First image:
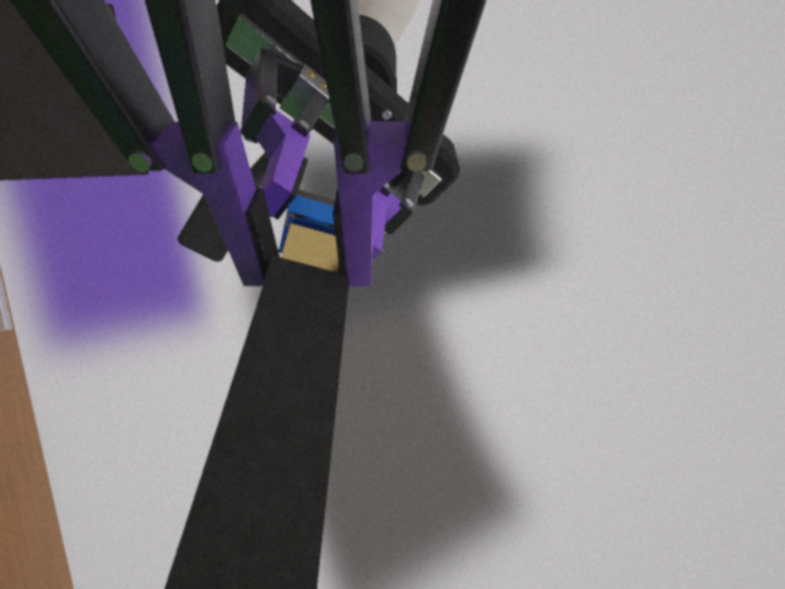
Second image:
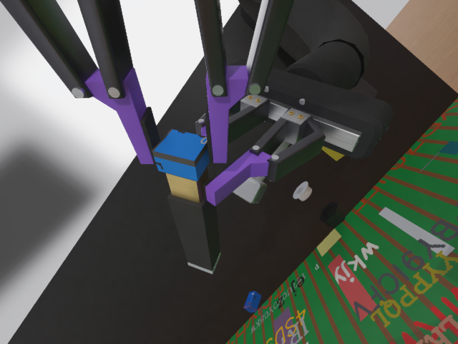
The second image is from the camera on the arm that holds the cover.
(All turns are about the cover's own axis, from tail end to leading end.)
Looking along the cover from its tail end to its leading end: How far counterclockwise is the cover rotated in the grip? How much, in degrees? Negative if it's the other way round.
-20
